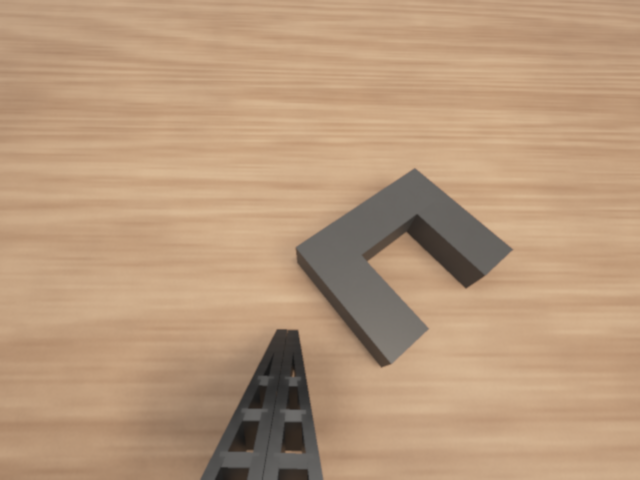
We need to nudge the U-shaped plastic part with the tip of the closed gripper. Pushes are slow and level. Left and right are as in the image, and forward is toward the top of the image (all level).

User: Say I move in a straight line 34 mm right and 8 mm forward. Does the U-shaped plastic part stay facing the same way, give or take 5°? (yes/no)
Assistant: no

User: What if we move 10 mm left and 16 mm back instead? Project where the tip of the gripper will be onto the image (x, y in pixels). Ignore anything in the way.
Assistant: (257, 381)

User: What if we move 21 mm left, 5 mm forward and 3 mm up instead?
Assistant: (234, 319)
